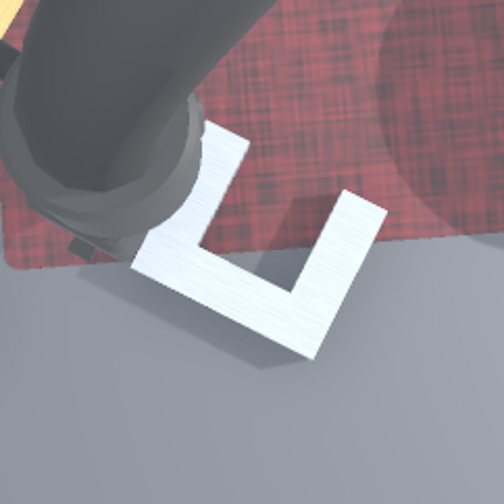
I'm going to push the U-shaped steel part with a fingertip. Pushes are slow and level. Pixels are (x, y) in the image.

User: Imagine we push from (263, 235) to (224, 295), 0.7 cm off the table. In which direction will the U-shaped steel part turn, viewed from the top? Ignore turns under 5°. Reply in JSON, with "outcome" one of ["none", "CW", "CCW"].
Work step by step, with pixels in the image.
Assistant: In the image, it goes mostly down.
The center of mass is at (252, 253).
The push's line passes through the center of mass.
Pushing down, through the center of mass, slides it with almost no turn.
Answer: {"outcome": "none"}
